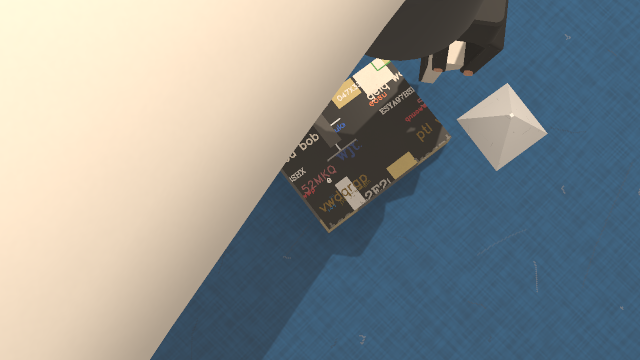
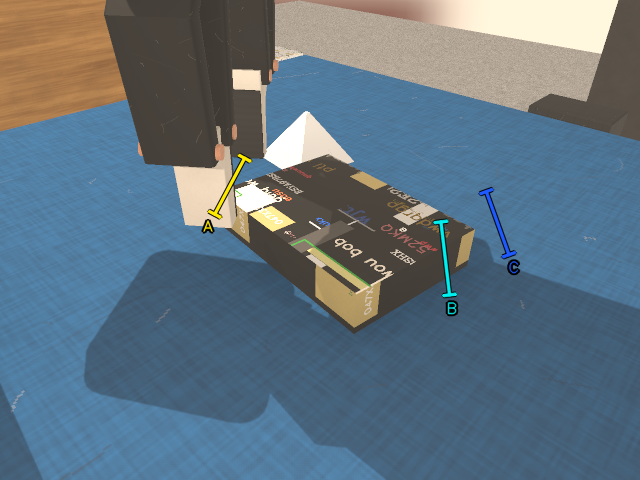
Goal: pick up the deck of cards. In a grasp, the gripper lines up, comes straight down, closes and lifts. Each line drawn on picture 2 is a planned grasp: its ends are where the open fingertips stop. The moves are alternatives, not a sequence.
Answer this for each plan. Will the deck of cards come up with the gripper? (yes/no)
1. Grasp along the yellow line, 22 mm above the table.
no
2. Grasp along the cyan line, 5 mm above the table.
no
